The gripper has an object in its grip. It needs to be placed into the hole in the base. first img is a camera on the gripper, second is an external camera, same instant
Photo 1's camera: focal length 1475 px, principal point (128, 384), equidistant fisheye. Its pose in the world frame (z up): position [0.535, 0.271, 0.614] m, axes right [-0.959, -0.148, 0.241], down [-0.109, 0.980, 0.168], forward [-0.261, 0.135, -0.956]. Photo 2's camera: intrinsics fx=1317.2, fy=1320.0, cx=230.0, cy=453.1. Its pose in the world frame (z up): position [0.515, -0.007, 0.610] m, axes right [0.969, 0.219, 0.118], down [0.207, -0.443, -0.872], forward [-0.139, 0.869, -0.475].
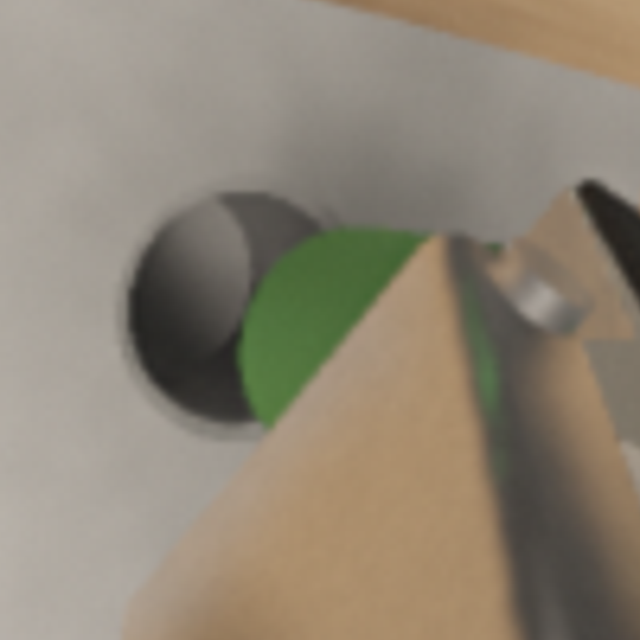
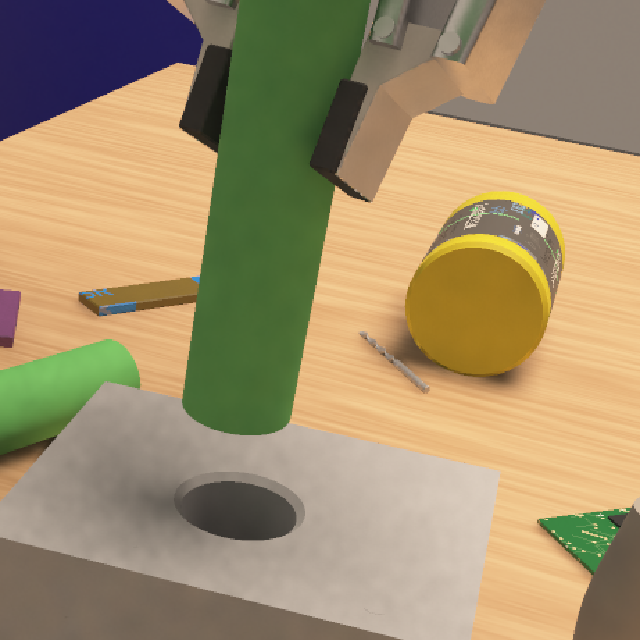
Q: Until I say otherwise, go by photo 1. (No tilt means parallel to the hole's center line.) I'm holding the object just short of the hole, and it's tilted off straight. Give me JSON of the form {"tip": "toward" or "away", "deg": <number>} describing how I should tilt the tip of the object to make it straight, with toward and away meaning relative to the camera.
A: {"tip": "toward", "deg": 2}
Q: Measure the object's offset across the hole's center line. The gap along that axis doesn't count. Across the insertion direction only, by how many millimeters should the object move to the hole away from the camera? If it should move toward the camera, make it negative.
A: -4.4 mm
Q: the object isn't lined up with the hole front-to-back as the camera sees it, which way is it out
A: back, away from the camera
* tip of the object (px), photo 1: (359, 349)
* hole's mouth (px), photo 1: (247, 310)
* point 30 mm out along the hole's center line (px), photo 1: (334, 344)
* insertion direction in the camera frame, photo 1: [-0.24, -0.17, 0.96]
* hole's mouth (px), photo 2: (239, 504)
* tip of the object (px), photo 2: (236, 408)
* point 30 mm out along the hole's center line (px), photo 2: (254, 401)
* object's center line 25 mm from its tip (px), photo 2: (251, 317)
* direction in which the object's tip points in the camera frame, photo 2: [-0.15, 0.86, 0.49]
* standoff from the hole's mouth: 26.9 mm
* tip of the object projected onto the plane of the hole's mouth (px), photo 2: (224, 500)
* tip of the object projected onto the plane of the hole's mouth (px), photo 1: (278, 319)
